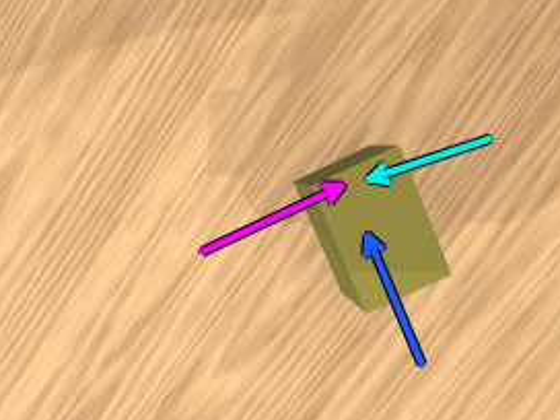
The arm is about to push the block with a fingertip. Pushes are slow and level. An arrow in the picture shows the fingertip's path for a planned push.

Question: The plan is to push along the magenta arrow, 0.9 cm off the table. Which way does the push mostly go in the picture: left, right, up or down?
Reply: right

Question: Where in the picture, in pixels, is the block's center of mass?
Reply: (367, 225)

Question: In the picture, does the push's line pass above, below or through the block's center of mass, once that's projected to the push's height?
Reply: Above it

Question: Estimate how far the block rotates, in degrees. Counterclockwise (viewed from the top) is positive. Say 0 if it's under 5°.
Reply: -22
